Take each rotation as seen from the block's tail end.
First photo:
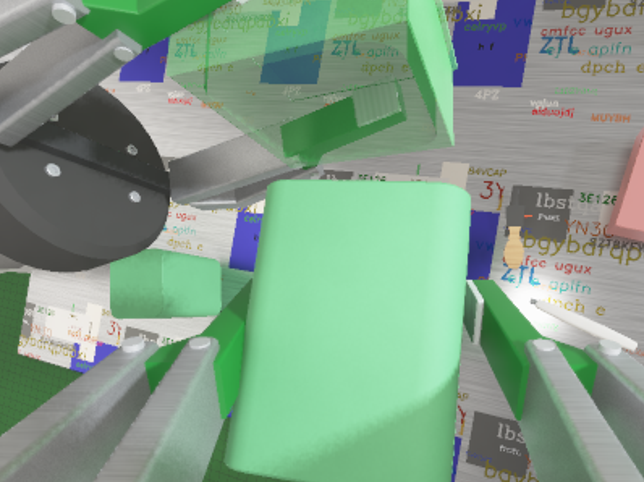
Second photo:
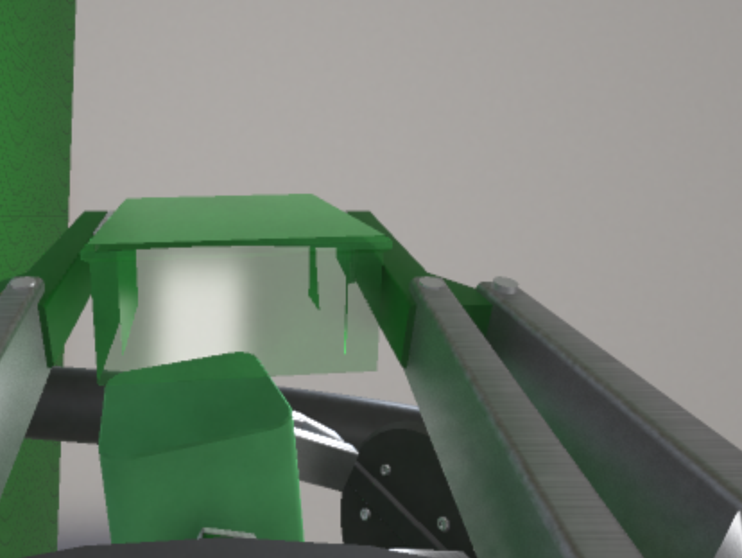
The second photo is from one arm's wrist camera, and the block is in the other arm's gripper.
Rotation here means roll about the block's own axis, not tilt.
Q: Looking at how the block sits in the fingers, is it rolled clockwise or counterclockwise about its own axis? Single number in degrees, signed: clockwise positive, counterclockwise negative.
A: -12
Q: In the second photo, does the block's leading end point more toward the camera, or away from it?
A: Toward
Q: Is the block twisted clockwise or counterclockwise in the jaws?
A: Counterclockwise
